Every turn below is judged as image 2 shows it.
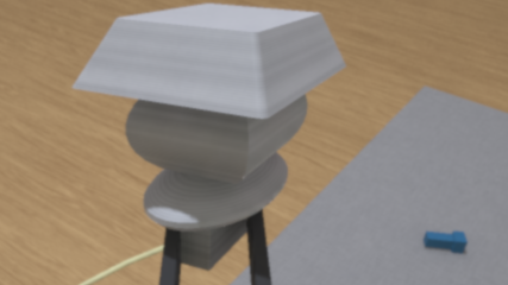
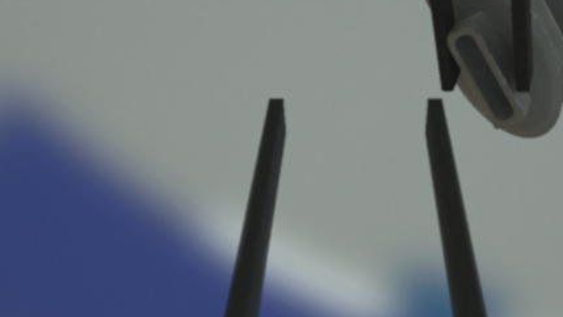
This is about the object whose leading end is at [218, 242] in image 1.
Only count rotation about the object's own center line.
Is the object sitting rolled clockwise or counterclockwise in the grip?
Counterclockwise
